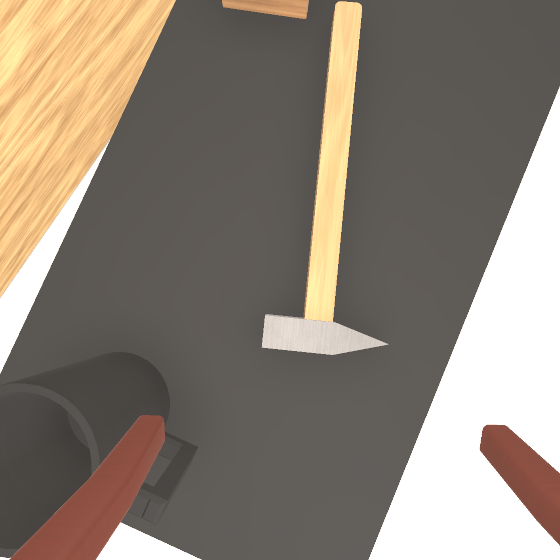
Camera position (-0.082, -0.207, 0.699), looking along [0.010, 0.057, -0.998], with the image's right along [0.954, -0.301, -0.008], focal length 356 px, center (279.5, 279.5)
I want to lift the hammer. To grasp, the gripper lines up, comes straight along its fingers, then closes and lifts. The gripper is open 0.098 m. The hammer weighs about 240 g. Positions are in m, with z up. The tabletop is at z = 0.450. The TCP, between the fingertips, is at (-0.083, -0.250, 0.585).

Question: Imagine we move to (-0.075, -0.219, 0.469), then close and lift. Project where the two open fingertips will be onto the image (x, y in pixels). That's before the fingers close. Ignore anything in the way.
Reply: (222, 313) and (375, 317)

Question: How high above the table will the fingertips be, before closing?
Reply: 0.019 m

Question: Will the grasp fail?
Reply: Yes

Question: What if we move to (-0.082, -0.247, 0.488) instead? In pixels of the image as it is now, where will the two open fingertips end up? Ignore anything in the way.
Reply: (219, 363) and (387, 367)

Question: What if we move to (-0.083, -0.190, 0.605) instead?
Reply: (76, 235) and (445, 244)
